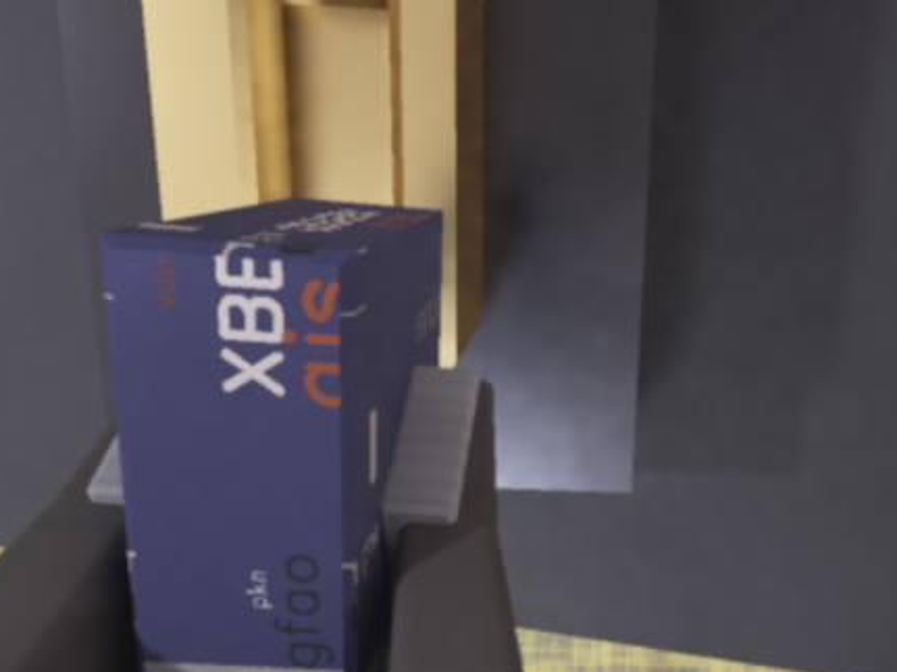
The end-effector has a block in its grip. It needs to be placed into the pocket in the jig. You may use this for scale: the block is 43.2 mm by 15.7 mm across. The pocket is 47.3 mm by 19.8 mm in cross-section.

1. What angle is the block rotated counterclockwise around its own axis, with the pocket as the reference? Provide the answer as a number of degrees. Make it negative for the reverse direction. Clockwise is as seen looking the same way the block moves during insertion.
-2

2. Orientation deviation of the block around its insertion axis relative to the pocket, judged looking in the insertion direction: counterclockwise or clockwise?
clockwise

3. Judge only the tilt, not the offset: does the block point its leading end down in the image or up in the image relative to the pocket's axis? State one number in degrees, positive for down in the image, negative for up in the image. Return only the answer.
-1

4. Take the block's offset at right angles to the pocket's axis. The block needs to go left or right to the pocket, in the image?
Left

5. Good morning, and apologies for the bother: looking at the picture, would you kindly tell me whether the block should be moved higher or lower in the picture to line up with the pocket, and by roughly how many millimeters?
Higher, by 25 mm

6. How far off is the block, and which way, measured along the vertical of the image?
25 mm toward the bottom

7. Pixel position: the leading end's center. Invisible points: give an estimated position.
(370, 400)

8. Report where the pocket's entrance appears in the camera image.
(320, 166)

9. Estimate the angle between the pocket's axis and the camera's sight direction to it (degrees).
14°

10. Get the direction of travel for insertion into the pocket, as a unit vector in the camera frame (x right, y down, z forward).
[-0.05, -0.32, 0.95]

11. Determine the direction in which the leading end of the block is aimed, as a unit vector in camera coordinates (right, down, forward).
[-0.06, -0.33, 0.94]

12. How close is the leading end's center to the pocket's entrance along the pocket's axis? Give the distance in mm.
Can't tell exactly when looking along the axis: roughly 41 to 58 mm. A look from the side would help.

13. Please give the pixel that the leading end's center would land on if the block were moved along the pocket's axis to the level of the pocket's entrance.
(427, 336)
